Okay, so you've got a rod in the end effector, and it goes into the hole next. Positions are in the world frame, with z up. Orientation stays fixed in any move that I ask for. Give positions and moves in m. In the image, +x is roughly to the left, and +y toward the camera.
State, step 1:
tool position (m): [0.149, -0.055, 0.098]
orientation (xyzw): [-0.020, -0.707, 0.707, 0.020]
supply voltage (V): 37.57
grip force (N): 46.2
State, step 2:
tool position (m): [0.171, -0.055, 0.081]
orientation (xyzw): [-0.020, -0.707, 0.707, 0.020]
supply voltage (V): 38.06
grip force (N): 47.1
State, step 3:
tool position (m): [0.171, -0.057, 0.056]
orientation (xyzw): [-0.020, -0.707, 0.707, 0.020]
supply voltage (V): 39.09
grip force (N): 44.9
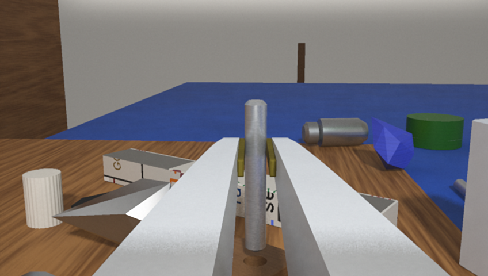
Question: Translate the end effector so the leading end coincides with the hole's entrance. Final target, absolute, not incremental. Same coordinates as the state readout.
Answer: [0.171, -0.056, 0.052]
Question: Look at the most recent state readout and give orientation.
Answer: [-0.020, -0.707, 0.707, 0.020]
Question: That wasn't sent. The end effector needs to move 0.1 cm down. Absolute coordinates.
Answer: [0.171, -0.057, 0.055]
